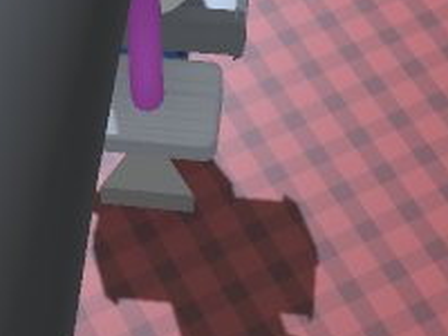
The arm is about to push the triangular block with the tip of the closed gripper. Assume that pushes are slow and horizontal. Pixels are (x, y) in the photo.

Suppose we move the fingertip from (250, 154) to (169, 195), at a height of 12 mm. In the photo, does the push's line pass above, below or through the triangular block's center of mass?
Below it

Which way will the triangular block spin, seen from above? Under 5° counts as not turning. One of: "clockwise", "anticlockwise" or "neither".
clockwise
